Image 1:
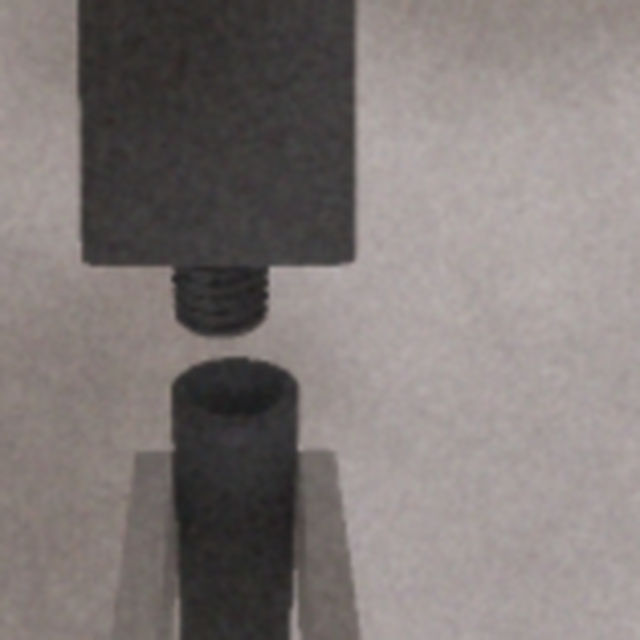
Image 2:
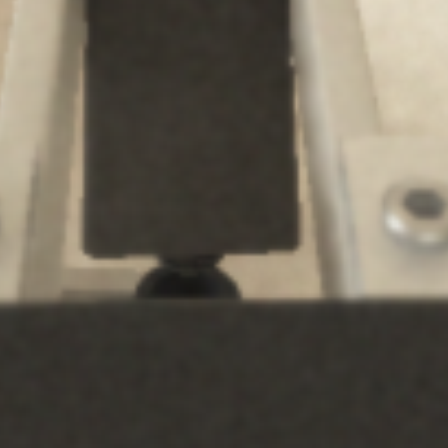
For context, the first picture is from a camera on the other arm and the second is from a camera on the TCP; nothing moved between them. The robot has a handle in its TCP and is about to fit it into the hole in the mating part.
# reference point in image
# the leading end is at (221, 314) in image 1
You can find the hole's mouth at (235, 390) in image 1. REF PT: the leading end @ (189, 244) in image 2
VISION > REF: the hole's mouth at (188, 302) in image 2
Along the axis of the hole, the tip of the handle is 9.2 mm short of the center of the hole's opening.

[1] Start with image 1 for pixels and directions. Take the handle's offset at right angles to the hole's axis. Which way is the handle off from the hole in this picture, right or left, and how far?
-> Left, 1.5 mm

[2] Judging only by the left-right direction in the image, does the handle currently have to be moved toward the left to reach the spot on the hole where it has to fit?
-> No

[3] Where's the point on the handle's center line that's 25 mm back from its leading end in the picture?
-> (218, 72)

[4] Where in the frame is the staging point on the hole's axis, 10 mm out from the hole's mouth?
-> (235, 306)

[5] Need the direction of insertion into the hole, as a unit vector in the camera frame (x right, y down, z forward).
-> [0.01, 0.80, 0.60]

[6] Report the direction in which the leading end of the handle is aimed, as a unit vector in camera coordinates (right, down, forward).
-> [0.01, 0.77, 0.64]

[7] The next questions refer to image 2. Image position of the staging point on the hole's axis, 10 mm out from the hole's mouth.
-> (191, 249)

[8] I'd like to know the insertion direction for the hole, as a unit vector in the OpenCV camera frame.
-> [-0.03, 0.83, 0.55]

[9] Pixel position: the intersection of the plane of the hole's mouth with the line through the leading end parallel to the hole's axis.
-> (185, 293)

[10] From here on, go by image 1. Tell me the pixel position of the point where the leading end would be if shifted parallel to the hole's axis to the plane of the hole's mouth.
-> (221, 391)
